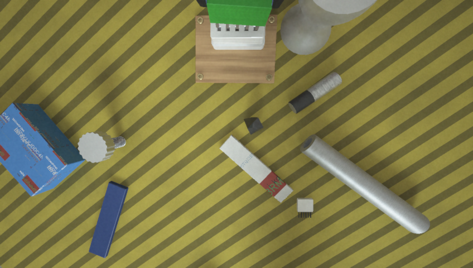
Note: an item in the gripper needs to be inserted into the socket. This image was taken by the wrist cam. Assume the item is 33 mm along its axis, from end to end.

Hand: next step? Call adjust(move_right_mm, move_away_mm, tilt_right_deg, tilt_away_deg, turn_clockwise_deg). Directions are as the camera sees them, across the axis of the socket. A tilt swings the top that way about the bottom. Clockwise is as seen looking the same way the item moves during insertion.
adjust(-0.2, 3.6, -6, -1, -1)

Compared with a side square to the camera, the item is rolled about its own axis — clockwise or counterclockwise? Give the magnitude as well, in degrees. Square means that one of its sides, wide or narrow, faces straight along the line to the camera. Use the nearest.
Counterclockwise, 3 degrees

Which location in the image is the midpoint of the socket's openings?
(237, 23)

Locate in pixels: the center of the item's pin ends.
(237, 22)

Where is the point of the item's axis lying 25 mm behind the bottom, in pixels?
(239, 1)

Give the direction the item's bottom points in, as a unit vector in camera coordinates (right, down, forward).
[-0.04, -0.08, 1.00]

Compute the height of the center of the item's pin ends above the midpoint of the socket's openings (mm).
9.3 mm

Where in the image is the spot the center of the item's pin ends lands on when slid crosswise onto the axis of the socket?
(236, 17)

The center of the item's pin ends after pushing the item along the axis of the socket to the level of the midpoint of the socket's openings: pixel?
(238, 28)
